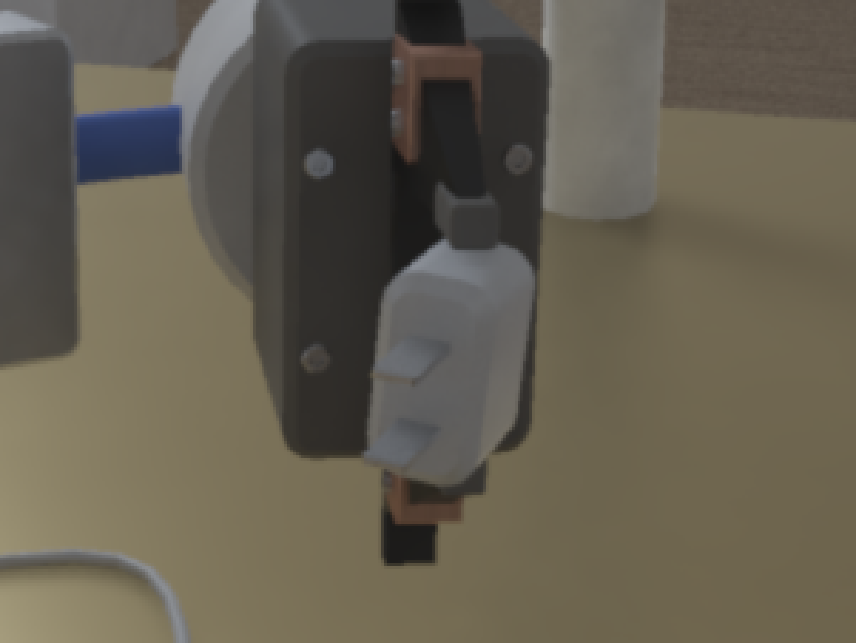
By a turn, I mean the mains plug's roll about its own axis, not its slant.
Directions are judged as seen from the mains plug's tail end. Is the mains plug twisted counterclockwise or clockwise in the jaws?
Counterclockwise
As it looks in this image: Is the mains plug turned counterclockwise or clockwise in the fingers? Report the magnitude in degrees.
5° clockwise
